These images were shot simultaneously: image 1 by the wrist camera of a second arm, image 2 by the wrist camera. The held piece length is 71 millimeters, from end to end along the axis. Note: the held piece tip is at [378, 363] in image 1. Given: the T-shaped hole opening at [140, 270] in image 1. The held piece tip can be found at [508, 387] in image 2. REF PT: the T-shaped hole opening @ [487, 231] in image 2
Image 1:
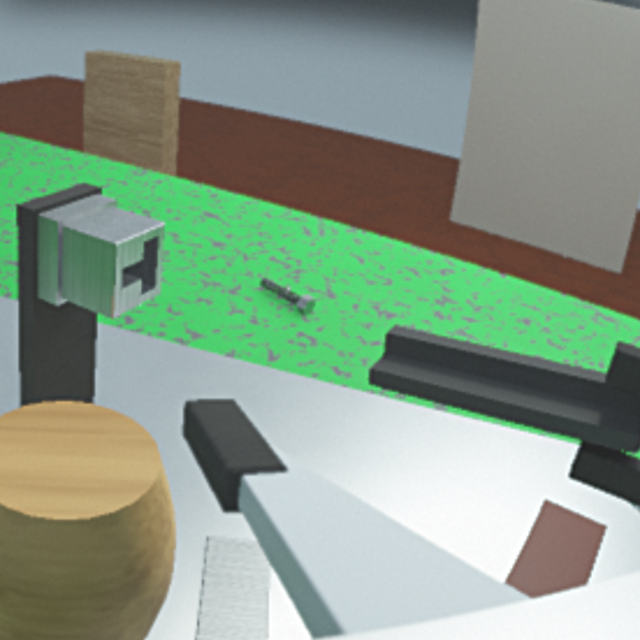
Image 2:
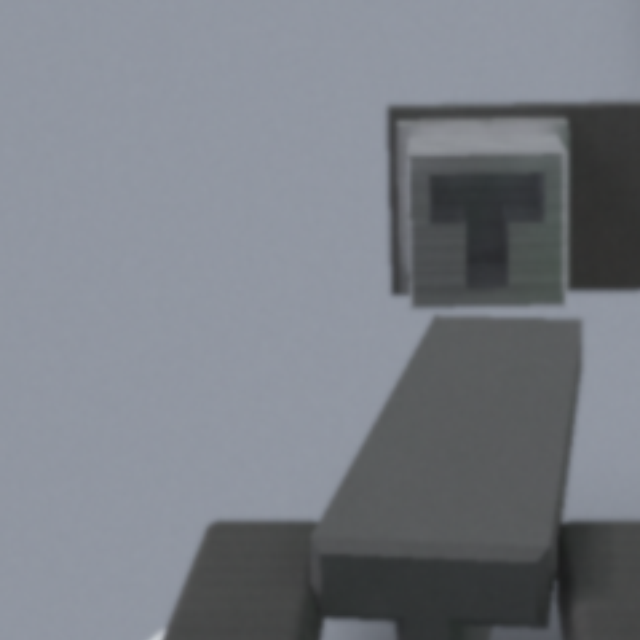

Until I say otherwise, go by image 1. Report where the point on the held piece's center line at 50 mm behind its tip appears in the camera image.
[563, 409]
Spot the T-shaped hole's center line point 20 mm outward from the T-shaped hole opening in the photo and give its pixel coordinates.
[193, 289]
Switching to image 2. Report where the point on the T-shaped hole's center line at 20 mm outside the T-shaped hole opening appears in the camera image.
[491, 255]
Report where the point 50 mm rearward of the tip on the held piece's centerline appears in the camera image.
[460, 548]
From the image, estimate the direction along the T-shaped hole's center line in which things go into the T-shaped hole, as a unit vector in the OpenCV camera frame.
[0.00, -0.16, 0.99]
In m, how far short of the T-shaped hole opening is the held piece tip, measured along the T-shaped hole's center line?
0.081 m
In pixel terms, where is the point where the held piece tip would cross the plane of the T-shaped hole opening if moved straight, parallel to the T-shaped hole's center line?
[487, 250]
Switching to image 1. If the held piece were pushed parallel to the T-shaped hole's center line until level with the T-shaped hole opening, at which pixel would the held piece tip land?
[133, 273]
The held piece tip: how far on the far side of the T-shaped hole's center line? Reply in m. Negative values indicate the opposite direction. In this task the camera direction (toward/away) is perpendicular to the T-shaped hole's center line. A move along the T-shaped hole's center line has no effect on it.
-0.003
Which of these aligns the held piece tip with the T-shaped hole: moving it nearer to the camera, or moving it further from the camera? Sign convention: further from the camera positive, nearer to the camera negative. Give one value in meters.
+0.003
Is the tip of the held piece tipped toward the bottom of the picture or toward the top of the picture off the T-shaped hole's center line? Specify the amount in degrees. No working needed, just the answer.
Down, 6.1 degrees
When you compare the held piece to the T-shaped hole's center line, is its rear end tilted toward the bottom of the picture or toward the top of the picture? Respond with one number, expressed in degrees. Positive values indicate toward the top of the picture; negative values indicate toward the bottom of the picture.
+6.1
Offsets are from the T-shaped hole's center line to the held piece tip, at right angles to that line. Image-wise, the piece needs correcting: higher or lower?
Higher
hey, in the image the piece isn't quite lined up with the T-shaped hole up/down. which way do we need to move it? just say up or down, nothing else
up
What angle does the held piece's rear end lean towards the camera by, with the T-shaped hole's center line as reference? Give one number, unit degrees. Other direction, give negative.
+2.7
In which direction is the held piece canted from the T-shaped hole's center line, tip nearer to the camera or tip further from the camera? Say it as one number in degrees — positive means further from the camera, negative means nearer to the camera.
+2.7
